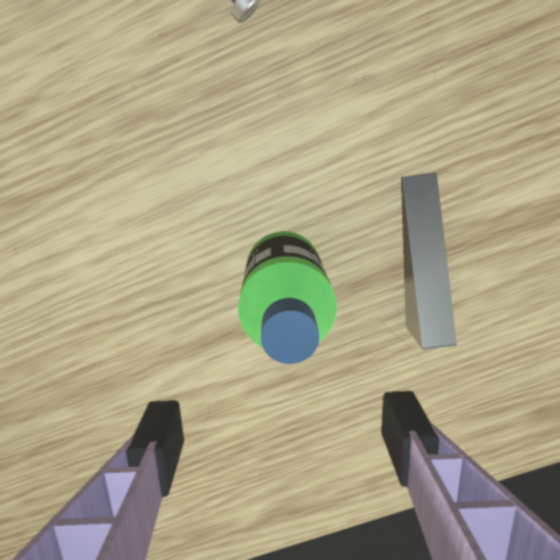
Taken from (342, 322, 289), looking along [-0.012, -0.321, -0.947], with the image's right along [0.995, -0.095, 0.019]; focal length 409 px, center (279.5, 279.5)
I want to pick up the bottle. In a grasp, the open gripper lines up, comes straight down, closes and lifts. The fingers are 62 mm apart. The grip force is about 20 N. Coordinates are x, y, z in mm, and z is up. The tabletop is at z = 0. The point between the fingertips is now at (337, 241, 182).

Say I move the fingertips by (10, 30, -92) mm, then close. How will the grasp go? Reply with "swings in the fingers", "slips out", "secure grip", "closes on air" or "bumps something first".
closes on air

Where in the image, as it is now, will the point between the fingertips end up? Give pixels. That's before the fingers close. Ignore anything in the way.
(292, 247)

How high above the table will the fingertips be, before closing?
90 mm

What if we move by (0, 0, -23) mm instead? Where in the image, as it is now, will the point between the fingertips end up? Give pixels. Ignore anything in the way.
(280, 377)

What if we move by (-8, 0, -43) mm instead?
(260, 352)

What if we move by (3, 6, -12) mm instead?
(289, 378)

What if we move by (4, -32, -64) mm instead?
(294, 387)
